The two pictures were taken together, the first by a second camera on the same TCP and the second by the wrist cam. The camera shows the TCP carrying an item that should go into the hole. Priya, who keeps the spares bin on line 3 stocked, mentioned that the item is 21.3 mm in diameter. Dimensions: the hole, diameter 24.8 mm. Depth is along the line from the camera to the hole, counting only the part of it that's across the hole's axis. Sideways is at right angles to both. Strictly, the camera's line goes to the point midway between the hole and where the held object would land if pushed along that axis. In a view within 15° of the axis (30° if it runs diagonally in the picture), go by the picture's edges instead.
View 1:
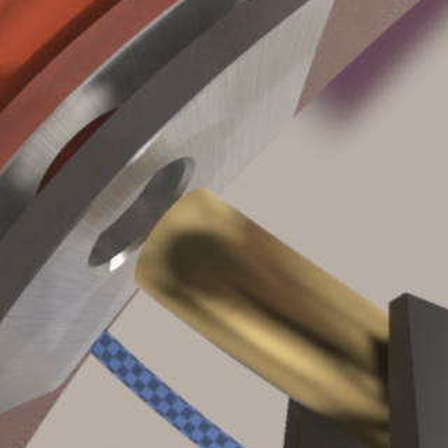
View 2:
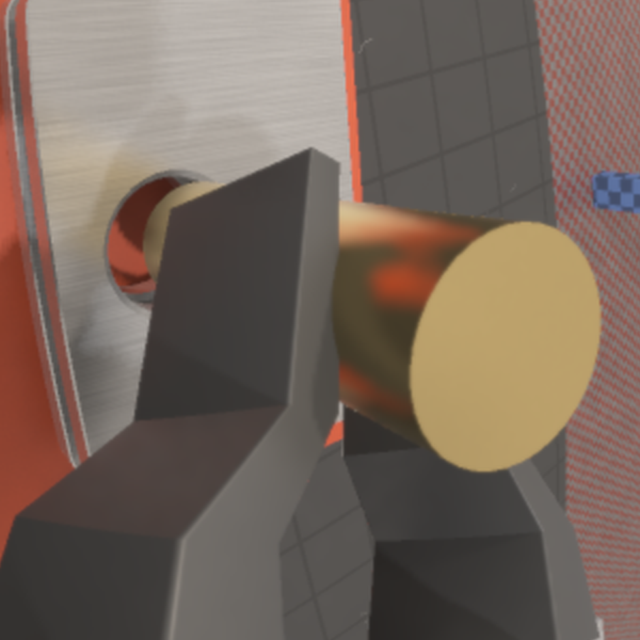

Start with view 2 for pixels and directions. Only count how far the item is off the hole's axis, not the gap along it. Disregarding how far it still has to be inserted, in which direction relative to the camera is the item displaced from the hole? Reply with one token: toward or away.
away
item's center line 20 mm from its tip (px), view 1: (263, 304)
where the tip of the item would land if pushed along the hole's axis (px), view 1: (149, 215)

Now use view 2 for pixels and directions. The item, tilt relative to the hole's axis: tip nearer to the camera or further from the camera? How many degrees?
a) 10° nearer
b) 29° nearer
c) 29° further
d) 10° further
d
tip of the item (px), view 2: (203, 244)
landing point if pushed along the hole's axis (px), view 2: (186, 237)
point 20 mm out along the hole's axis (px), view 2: (235, 272)
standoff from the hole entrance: 0.0063 m
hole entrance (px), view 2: (176, 246)
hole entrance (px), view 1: (142, 218)
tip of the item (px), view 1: (173, 238)

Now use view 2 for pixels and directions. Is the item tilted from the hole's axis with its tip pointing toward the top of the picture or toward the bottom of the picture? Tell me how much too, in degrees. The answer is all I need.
0°
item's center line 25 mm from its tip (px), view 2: (264, 266)

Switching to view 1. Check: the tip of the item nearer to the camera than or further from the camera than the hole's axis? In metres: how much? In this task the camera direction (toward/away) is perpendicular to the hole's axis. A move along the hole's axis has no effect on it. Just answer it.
further, 0.0023 m

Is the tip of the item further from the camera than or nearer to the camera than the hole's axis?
further

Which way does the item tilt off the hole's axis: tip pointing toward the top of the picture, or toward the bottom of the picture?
down
